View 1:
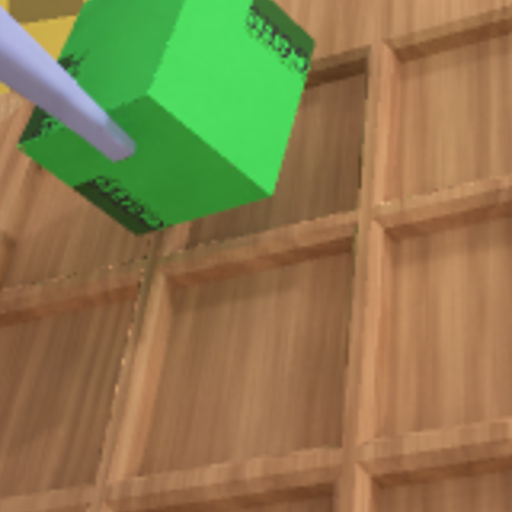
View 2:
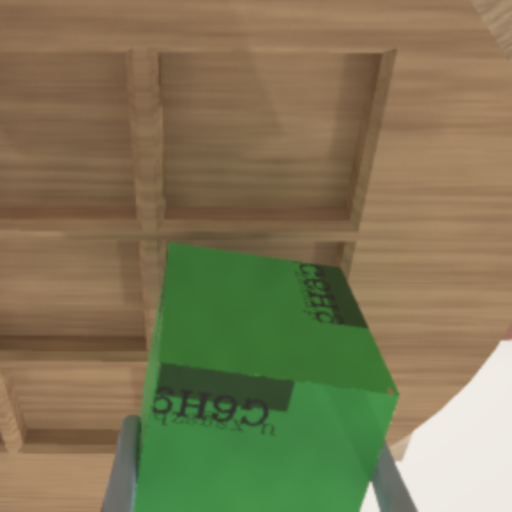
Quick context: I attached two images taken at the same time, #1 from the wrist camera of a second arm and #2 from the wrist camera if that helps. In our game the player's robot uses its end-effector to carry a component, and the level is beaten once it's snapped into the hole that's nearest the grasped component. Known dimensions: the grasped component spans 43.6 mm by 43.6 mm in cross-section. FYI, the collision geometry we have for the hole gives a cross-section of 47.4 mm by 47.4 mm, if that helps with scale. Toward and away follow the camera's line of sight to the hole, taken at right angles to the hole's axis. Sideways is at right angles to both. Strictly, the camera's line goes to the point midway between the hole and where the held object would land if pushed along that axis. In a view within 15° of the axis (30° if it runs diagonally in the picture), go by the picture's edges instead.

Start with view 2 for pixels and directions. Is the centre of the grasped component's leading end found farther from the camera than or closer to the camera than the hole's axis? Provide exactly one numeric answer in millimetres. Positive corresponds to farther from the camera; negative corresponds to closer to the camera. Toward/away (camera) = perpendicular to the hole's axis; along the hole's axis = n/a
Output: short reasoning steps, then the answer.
View 2: leading end at (239, 327), hole at (251, 306)
View 1: leading end at (227, 138), hole at (268, 145)
Let g be the gap along the axis, d the offset away from view 2's camera, and s the offset to the right in view 2
s ≈ -3.8 mm
In view 2 it looks 4.7 mm out along the axis: 0.79 g + 0.61 d + 0.01 s = 4.7
In view 1 it looks -6.7 mm across the axis (right is positive): 0.89 d + 0.45 s = -6.7
Solving: g = 10.3 mm, d = -5.6 mm
So: -5.6

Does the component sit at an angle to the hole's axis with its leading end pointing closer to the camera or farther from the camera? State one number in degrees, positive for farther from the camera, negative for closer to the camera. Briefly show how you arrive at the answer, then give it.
If it were straight, the component would be seen about 54° from end-on
It's seen about 41° from end-on
Its tail end leans 54 - 41 = 13° closer to the camera, so its leading end points farther from the camera
So: 13

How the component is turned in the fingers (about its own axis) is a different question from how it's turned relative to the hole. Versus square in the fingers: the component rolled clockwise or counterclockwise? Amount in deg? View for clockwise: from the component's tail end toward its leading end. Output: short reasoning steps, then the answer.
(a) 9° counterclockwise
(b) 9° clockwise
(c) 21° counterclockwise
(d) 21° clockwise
Across its leading end, its midline runs from (156, 315) to (320, 338)
Square in the fingers, that would run from (155, 327) to (322, 327)
So it's rolled about 9° clockwise
So: b

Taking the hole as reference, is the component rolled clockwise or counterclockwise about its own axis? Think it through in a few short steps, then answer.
Across its leading end, its midline runs from (156, 315) to (320, 338)
Matched to the hole, that would run from (155, 327) to (322, 327)
So it's rolled about 9° clockwise
So: Clockwise

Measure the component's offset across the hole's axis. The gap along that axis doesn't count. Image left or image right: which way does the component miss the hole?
Image left

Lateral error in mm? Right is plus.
-3.8 mm

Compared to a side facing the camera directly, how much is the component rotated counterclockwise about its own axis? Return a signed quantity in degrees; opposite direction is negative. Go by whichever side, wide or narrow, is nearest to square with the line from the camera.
-17
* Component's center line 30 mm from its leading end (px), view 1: (137, 63)
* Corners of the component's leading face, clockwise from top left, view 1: (190, 90), (316, 41), (272, 196), (136, 236)
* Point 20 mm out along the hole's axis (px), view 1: (229, 92)
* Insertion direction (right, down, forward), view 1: [0.42, 0.70, 0.57]
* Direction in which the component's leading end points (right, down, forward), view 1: [0.63, 0.62, 0.47]
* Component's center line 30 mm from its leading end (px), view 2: (251, 434)
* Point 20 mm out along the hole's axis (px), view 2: (258, 376)
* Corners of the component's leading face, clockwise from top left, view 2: (168, 241), (340, 267), (302, 404), (144, 383)
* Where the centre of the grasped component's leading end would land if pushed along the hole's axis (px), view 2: (236, 294)
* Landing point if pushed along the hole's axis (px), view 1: (247, 164)

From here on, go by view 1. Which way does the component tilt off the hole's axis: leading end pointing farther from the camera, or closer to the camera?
Closer

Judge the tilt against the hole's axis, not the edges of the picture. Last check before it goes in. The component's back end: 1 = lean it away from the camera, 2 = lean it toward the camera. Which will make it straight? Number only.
2

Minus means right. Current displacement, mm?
6.7 mm

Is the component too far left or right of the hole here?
left

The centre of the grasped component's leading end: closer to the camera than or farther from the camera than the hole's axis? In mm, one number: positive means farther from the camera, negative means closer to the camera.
-0.8
